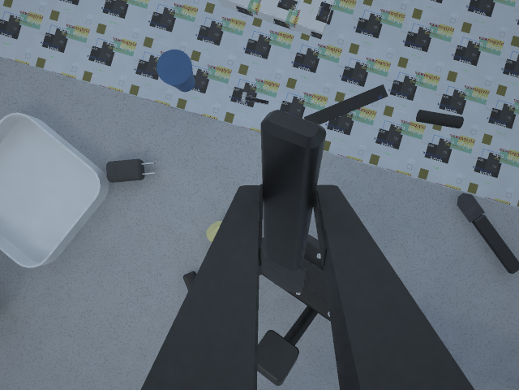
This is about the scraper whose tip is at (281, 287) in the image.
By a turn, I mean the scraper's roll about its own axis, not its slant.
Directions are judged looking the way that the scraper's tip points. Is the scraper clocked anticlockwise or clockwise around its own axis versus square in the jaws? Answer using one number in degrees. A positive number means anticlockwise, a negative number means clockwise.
-29
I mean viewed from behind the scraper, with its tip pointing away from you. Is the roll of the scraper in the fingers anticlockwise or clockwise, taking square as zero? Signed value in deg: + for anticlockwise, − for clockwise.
-29
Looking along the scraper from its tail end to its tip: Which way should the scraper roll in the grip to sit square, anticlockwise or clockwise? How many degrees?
29 deg anticlockwise
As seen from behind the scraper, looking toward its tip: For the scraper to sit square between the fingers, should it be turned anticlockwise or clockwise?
anticlockwise
